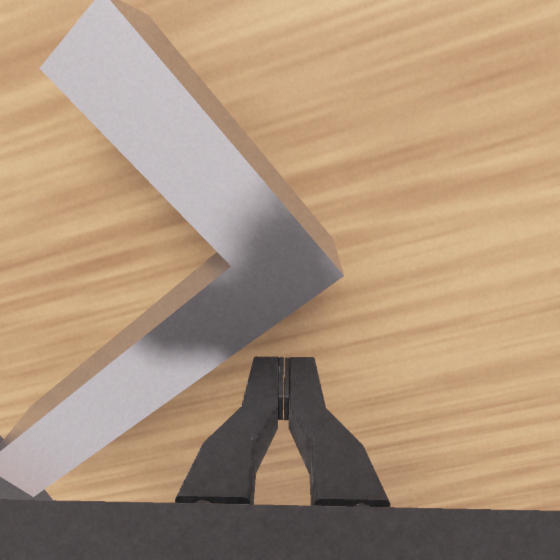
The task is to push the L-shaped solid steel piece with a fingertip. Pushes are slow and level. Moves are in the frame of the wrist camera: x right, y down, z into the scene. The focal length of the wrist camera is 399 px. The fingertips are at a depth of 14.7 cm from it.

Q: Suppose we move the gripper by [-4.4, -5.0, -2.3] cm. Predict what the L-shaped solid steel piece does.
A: It slides, and turns counterclockwise by about 30° (seen from above).

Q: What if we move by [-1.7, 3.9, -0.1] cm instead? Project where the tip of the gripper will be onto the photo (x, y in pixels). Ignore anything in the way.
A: [238, 476]

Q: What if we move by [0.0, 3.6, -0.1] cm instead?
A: [284, 466]

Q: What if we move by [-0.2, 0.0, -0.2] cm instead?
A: [278, 369]

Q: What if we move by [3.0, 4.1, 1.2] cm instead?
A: [359, 463]

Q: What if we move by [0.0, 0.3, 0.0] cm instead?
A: [284, 375]
